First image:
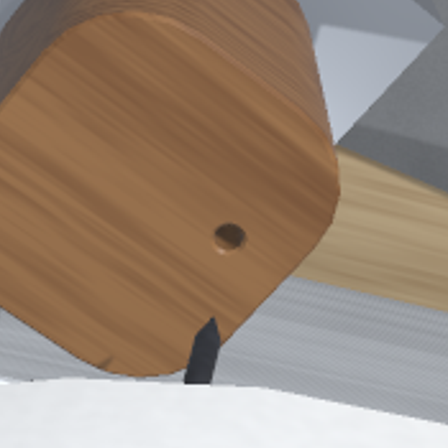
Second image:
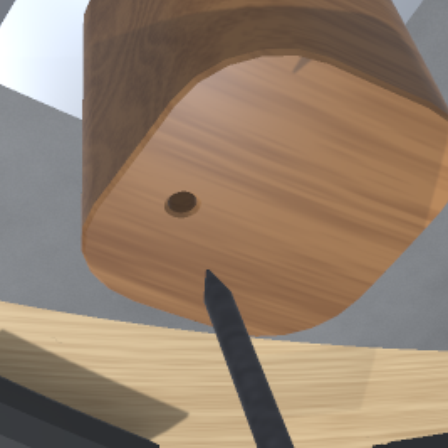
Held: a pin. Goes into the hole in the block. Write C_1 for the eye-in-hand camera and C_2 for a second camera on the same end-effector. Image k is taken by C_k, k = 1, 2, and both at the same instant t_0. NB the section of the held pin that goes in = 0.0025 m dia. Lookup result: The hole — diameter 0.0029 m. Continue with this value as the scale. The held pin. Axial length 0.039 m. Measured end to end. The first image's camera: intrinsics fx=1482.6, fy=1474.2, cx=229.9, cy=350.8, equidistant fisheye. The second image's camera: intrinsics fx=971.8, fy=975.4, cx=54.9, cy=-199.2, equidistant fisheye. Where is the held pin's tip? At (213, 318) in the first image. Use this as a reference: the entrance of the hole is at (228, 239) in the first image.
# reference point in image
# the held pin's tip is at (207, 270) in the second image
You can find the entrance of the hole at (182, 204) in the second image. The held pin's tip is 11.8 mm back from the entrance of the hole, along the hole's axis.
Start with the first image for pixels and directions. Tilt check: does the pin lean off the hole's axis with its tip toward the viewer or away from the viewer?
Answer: toward

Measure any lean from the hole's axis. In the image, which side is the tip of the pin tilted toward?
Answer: Right

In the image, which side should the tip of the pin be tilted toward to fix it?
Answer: Left

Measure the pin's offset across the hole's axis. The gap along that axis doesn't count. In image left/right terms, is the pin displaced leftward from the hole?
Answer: Yes

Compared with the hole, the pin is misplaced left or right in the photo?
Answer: Left

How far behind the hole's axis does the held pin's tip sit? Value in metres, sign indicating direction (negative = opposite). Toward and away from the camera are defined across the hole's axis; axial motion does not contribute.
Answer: +0.0023

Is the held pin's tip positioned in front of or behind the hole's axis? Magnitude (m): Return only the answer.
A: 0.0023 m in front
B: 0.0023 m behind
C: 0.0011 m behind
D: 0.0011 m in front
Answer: B
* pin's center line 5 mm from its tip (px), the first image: (205, 348)
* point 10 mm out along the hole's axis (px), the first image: (230, 287)
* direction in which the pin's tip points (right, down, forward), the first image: [0.13, -0.58, 0.81]
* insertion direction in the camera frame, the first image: [-0.02, -0.52, 0.85]
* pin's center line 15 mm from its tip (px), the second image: (253, 390)
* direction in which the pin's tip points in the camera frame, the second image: [-0.11, -0.22, 0.97]
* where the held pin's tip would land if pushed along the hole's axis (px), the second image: (196, 184)
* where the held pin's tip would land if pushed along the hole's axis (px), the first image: (212, 259)

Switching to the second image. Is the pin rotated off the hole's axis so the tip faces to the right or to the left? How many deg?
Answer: left, 9°

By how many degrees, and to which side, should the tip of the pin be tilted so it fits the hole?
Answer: 9° to the right
